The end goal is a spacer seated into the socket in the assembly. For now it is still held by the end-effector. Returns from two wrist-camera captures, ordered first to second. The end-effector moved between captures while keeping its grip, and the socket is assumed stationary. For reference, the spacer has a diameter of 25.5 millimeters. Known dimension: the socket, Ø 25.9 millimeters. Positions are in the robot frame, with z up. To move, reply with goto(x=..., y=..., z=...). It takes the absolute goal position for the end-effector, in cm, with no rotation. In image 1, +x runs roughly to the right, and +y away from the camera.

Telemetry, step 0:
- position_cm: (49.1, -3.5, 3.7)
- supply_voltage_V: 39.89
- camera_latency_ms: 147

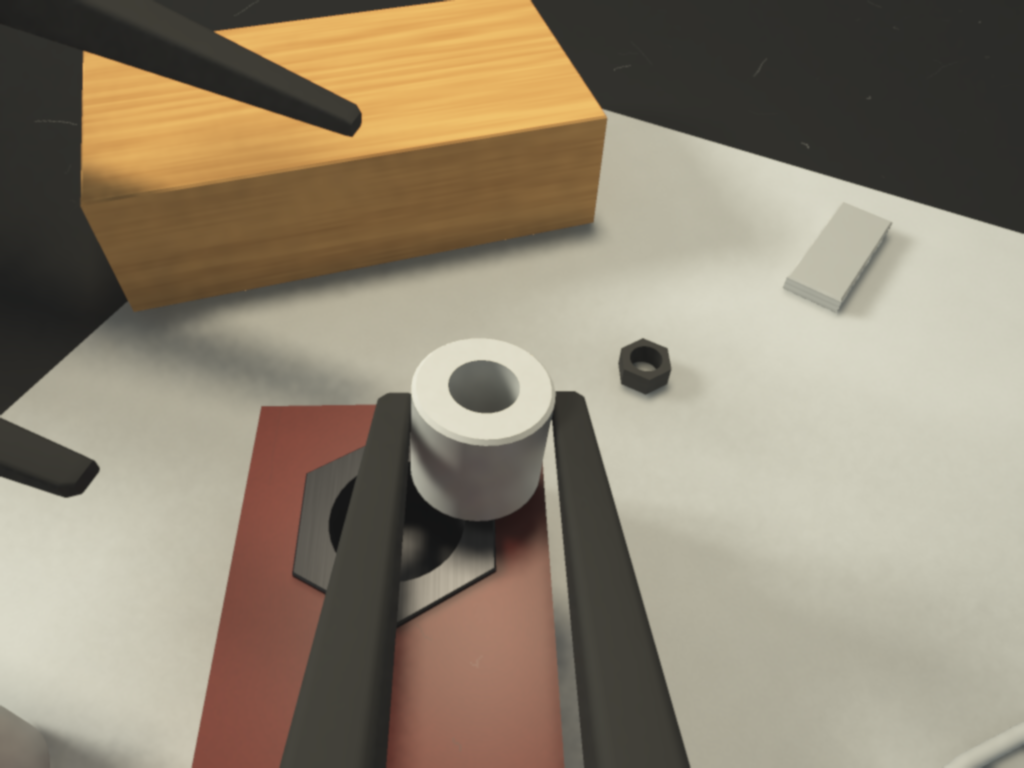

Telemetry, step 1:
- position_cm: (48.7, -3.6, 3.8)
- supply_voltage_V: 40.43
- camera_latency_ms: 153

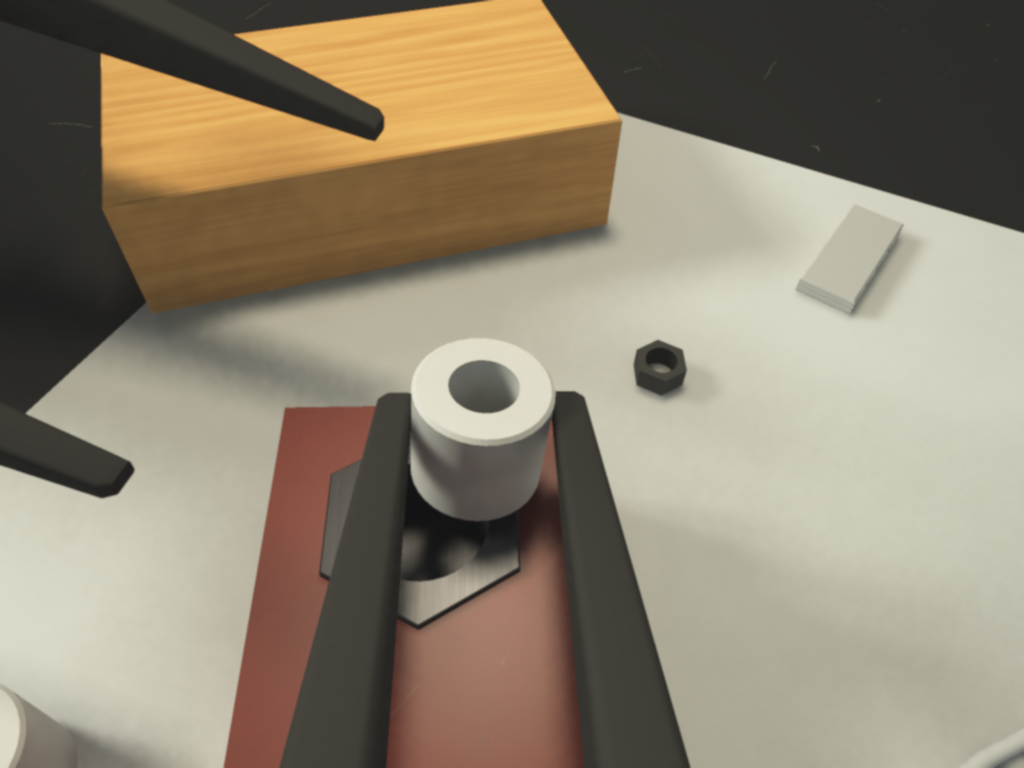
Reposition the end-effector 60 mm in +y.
goto(x=48.7, y=2.4, z=3.8)
